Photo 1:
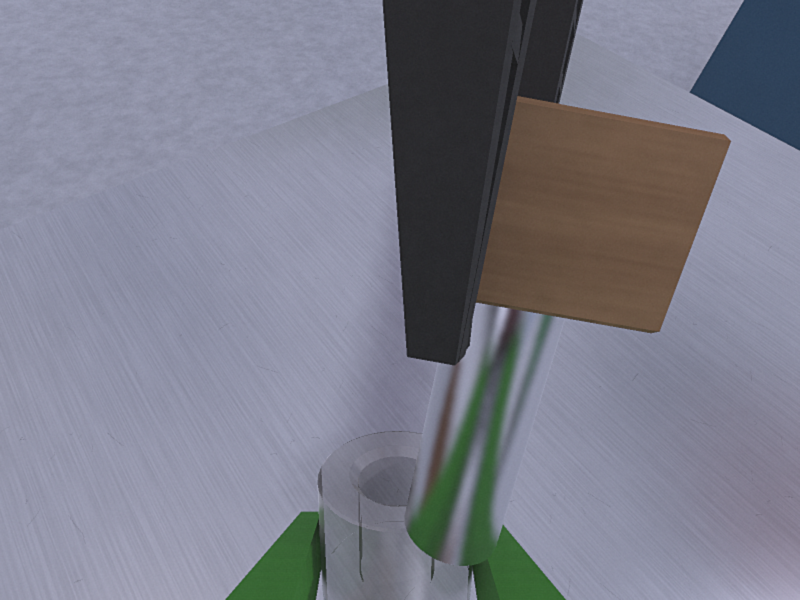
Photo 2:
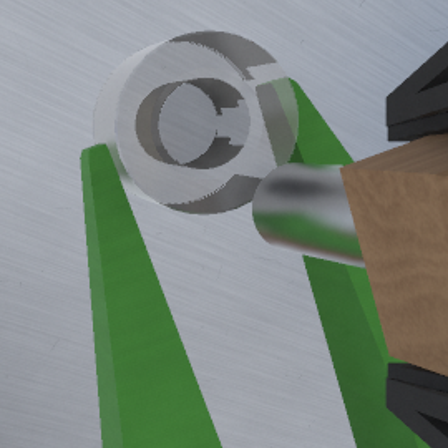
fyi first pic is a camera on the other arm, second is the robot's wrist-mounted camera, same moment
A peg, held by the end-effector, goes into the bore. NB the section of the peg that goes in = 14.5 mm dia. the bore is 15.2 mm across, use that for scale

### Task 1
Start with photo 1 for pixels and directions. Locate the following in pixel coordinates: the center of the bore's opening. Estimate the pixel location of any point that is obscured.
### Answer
[397, 472]
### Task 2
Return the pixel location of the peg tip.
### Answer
[449, 528]
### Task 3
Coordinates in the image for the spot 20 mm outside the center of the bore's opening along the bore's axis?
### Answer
[398, 375]
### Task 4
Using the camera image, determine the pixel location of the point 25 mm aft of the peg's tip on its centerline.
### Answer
[486, 387]
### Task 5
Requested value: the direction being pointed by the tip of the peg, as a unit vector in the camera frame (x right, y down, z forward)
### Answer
[-0.17, 0.93, 0.32]
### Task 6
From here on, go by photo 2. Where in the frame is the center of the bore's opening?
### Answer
[206, 123]
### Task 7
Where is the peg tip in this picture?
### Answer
[291, 206]
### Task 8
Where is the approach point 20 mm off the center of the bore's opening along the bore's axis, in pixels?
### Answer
[241, 123]
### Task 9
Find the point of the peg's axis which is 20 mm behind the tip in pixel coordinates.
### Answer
[360, 216]
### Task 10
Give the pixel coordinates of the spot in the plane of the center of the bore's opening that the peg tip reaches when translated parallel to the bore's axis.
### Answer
[286, 205]
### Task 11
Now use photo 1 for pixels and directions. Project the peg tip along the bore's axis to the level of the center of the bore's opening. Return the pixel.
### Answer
[449, 541]
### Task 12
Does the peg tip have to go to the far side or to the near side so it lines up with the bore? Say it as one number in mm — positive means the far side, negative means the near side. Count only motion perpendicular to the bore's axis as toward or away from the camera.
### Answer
16.9
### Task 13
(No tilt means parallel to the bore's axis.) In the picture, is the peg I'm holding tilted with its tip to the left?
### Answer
Yes
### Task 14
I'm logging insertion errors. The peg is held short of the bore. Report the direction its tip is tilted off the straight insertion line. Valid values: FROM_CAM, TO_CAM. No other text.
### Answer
FROM_CAM
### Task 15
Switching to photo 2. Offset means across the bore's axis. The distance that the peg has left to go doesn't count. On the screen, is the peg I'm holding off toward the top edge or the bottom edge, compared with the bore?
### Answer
bottom
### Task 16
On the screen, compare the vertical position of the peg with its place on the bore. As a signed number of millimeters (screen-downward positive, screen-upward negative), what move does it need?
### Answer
-11.6 mm
